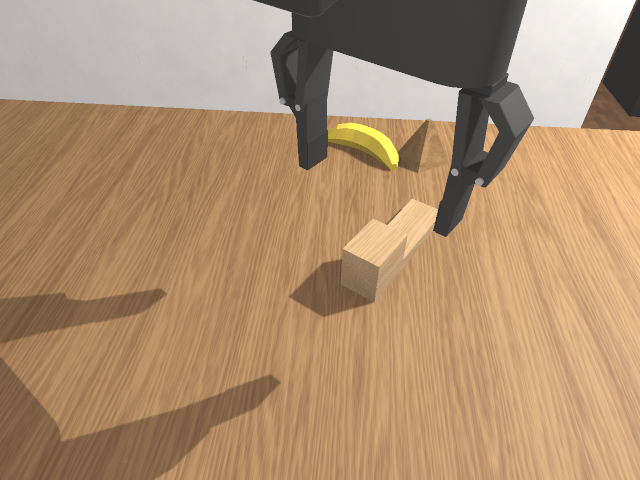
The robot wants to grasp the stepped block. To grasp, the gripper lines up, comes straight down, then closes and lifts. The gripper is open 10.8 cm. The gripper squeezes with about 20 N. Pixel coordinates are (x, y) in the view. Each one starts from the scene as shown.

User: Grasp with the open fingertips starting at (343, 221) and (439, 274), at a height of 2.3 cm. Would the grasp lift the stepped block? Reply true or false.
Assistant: true

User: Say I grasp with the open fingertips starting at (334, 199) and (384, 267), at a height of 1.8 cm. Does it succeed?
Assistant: No.

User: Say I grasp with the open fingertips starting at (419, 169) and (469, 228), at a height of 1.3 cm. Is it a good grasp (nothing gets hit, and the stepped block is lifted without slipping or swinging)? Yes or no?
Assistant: No

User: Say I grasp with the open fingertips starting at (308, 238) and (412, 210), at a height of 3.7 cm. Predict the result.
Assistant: It slips out as the fingers close.

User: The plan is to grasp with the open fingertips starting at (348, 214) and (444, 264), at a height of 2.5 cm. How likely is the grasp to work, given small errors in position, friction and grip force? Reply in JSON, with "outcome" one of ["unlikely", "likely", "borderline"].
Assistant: {"outcome": "likely"}

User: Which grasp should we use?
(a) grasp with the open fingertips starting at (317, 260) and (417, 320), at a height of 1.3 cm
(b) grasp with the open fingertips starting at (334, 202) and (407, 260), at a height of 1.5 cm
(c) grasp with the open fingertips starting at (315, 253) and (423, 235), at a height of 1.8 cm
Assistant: (a)

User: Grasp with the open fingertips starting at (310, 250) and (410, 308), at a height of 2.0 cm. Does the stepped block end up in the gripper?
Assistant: Yes

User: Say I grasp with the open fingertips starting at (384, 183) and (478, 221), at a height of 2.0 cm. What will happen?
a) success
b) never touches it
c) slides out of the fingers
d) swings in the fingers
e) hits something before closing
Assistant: b

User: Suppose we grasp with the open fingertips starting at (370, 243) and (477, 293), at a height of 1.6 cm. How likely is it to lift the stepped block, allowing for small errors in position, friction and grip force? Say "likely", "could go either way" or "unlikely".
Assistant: could go either way

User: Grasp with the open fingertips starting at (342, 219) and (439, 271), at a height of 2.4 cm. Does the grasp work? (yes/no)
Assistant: yes

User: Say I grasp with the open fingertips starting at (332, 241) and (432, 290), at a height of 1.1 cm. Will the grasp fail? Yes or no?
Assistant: No
